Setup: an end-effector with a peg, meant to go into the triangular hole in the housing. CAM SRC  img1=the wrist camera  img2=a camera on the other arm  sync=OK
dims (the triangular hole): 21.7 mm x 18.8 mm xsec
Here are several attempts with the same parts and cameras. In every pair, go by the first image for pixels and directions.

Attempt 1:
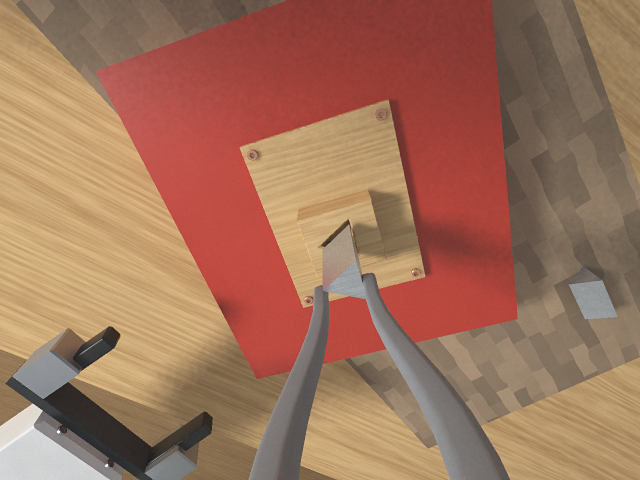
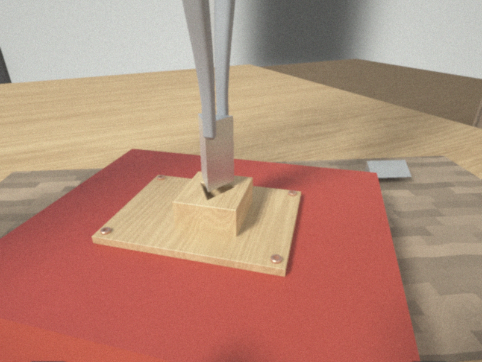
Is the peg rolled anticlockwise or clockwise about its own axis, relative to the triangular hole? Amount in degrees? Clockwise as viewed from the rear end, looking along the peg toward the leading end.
0°

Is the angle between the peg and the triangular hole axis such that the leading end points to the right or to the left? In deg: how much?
0°

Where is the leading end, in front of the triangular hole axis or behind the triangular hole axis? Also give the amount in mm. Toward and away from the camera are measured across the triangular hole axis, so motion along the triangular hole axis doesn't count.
0.0 mm
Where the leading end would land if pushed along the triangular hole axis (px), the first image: [342, 240]

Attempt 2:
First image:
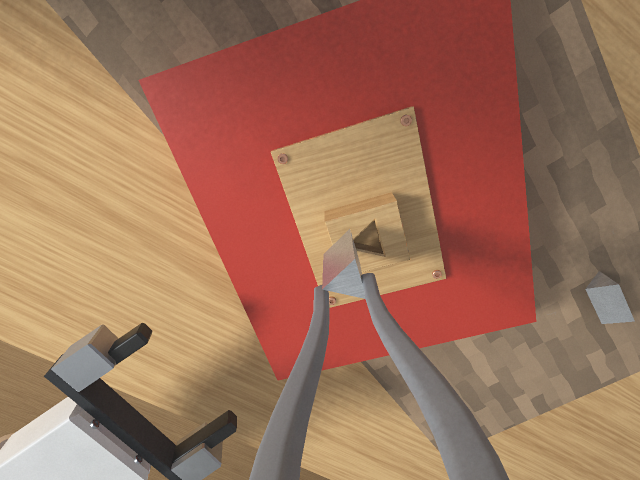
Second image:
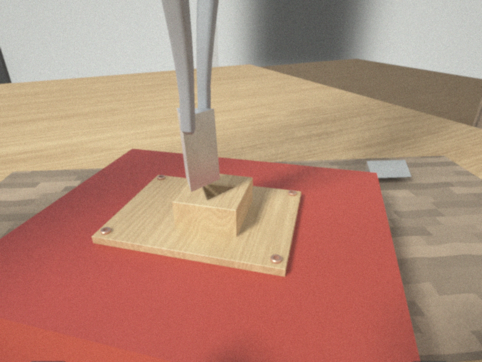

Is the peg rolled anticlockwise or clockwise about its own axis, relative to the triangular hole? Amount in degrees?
0°

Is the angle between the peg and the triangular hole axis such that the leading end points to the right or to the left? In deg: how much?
0°

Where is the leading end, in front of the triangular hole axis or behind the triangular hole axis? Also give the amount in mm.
In front, 3.3 mm
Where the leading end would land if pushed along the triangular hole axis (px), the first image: [343, 240]

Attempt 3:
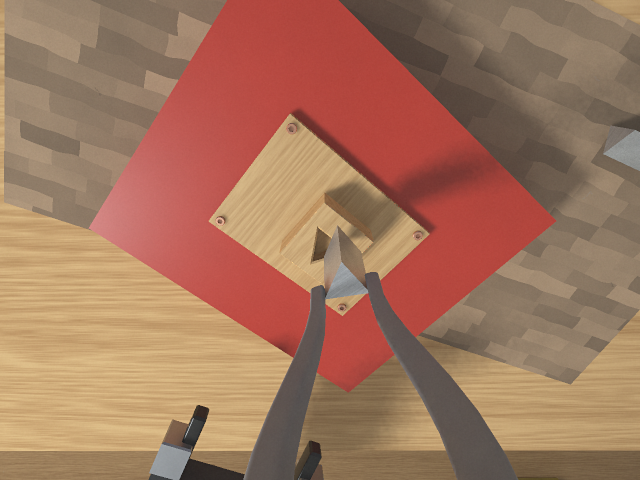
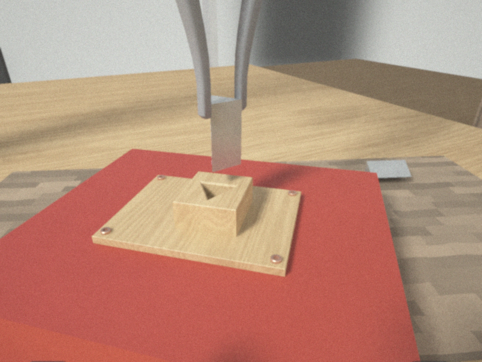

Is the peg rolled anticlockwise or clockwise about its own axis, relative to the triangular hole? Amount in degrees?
Clockwise, 10°

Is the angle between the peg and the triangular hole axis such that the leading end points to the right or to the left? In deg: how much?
Left, 1°

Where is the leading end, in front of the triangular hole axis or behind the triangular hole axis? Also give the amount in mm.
In front, 6.8 mm
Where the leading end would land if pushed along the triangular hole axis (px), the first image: [339, 236]

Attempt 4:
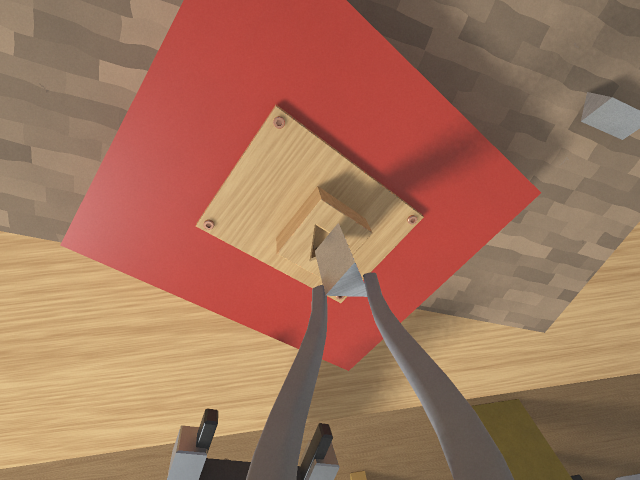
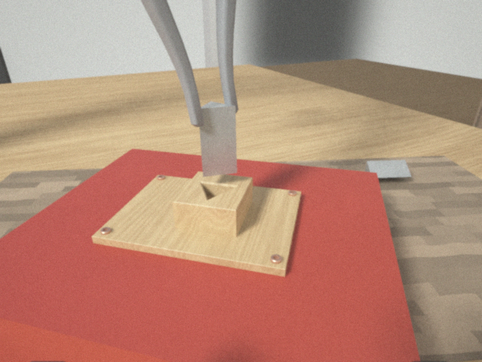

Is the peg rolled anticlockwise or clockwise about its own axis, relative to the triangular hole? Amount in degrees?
Clockwise, 30°

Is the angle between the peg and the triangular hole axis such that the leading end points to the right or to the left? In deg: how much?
Left, 1°

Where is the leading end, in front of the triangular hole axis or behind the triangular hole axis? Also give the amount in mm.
In front, 4.2 mm
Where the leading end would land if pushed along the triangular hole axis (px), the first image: [332, 234]

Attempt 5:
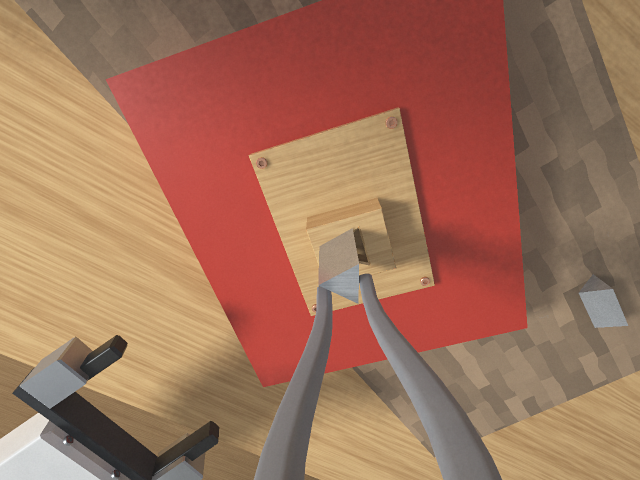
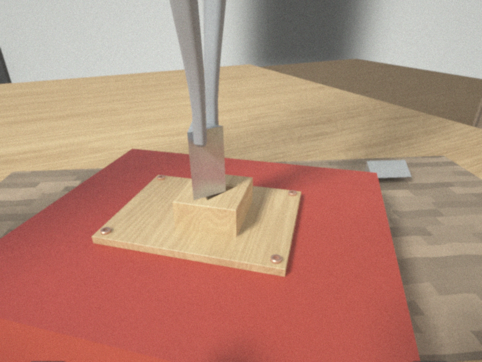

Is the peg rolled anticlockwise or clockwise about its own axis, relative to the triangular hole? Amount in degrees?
Clockwise, 15°

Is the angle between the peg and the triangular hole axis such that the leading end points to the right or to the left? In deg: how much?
0°

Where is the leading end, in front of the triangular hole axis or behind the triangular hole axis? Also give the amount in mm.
In front, 3.3 mm
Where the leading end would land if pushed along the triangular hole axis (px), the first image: [341, 245]
